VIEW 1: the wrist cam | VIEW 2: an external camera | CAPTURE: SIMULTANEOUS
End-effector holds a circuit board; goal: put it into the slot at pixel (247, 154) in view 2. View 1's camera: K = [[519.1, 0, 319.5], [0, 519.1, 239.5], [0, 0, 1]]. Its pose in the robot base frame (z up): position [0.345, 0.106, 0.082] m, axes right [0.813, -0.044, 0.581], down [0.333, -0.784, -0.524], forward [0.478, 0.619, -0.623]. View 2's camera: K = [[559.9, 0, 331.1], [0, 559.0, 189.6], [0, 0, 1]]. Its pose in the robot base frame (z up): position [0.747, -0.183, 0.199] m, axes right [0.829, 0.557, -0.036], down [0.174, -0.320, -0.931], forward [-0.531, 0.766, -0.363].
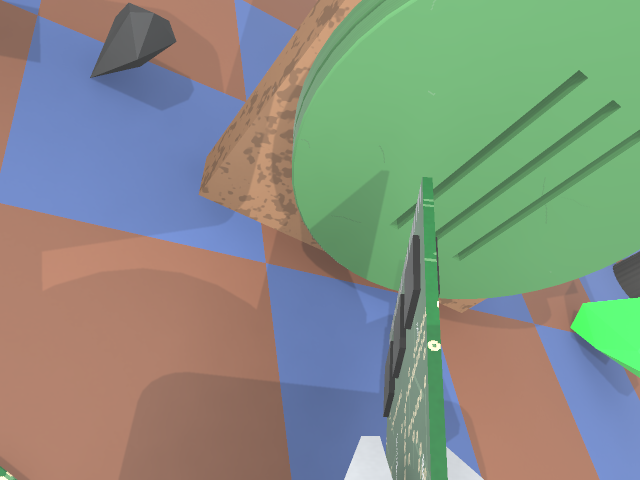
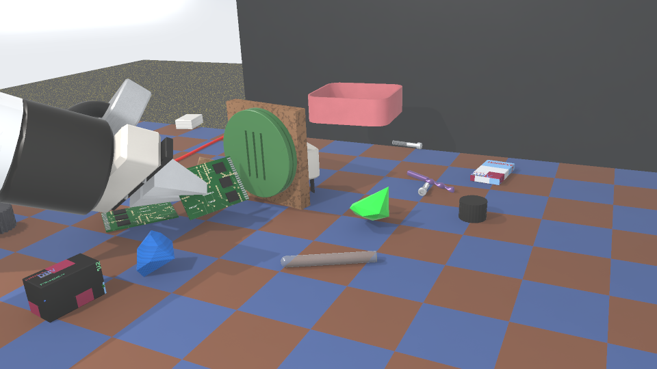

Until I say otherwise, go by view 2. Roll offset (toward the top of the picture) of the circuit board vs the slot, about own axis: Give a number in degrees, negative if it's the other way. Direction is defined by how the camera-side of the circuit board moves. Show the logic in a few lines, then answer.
Across its leading end, its midline runs from (229, 156) to (249, 198)
Matched to the slot, that would run from (237, 155) to (241, 199)
So it's rolled about 34° toward the top of the picture
Answer: 34
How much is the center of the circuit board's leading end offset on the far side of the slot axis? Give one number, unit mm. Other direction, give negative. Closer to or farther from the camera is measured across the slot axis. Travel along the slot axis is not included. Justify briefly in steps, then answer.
View 2: leading end at (239, 177), slot at (247, 154)
View 1: leading end at (407, 267), slot at (474, 161)
Let g be the gap along the axis, d the offset away from view 2's camera, and s the offset downward in view 2
s ≈ 17.0 mm
In view 2 it looks 14.8 mm out along the axis: 0.75 g + 0.66 d - 0.01 s = 14.8
In view 1 it looks 15.2 mm out along the axis: 0.69 g - 0.42 d + 0.59 s = 15.2
Solving: g = 12.6 mm, d = 8.4 mm
Answer: 8.4
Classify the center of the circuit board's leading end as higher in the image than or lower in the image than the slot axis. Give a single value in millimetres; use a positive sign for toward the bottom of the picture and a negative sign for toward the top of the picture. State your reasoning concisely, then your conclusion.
Leading end at (239, 177), slot at (247, 154)
Gap along the axis ≈ 12.6 mm
Pushed straight in, it lands at (249, 173)
Its miss has a component of 18.7 px toward the bottom of the picture
Scale that way ≈ 1.1 px/mm
Offset = 18.7 / 1.1 = 17.0 mm
Answer: 17.0
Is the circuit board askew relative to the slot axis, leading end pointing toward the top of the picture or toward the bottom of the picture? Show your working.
Leading end at (239, 177)
50 mm back along its center line: (191, 193)
If it were straight, that would be at (196, 195)
The difference has a component of 3.6 px toward the top of the picture
At about 1.19 px/mm, that's 3.6 / 1.19 = 3.0 mm
Its rear end leans asin(3.0 / 50) = 3° that way, so its leading end points toward the bottom of the picture
Answer: Down
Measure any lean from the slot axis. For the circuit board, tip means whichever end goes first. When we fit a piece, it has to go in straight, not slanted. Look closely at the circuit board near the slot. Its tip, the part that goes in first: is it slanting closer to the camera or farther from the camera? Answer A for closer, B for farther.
A
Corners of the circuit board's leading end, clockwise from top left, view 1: (422, 177), (432, 178), (397, 333), (389, 332)
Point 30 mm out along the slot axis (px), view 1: (514, 300)
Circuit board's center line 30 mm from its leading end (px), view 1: (407, 418)
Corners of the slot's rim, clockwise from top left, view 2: (244, 130), (246, 130), (251, 177), (249, 176)
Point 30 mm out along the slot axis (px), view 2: (223, 163)
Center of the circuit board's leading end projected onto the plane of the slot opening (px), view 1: (400, 218)
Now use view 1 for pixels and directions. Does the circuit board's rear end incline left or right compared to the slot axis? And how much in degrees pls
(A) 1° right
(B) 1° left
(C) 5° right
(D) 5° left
D
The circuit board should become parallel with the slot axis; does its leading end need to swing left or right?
Left
